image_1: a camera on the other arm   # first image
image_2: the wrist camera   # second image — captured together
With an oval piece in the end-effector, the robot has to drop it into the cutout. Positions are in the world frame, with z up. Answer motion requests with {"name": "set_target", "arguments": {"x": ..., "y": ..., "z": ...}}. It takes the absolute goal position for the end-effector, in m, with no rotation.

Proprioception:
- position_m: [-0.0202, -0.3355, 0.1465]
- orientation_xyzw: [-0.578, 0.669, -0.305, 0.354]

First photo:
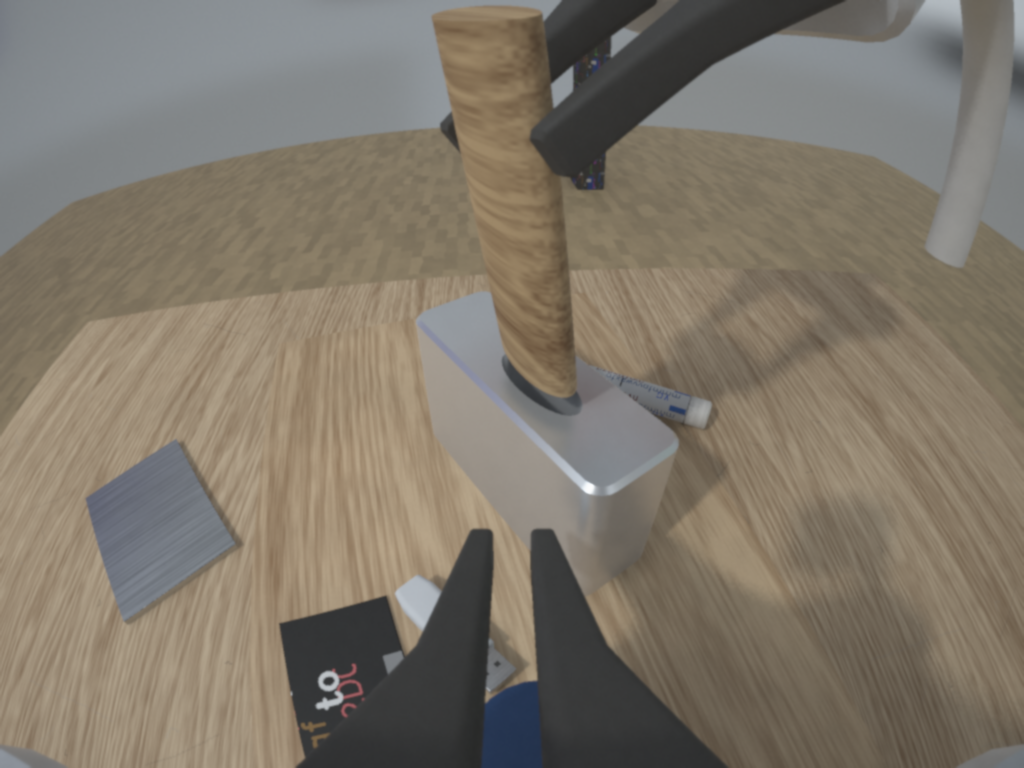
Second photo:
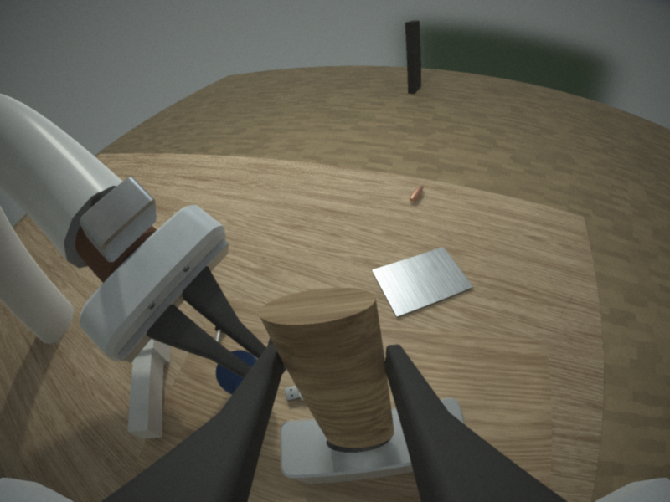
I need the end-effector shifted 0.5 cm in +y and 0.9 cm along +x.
{"name": "set_target", "arguments": {"x": -0.0112, "y": -0.3305, "z": 0.1465}}

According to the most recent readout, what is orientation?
[-0.578, 0.669, -0.305, 0.354]
